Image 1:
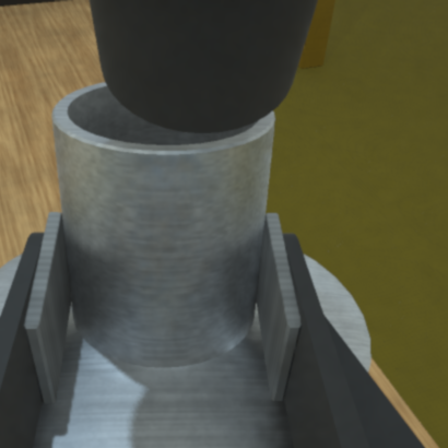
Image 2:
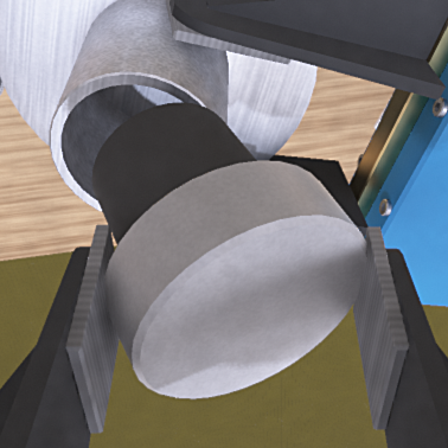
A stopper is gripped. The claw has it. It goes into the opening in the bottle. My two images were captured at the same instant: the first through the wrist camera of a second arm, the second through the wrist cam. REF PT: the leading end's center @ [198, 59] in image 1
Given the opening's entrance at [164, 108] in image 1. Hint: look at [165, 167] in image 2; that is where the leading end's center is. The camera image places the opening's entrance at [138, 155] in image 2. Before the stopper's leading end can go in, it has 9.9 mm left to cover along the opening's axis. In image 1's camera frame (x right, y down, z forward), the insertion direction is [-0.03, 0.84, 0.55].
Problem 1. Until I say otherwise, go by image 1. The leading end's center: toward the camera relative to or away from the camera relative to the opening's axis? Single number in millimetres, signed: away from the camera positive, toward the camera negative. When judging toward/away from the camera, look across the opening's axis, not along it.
-5.4
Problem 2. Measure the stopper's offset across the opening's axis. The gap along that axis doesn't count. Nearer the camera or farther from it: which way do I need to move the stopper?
Farther from it.
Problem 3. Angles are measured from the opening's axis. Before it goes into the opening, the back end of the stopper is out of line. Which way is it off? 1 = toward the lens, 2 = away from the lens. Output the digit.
1
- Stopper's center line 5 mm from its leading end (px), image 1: [200, 32]
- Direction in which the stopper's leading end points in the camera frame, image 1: [-0.05, 0.49, 0.87]
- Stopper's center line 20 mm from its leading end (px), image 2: [205, 232]
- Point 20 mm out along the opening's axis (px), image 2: [127, 210]
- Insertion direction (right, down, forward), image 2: [-0.04, -0.69, 0.72]
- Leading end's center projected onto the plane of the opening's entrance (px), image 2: [169, 141]
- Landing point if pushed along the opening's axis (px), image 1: [196, 120]
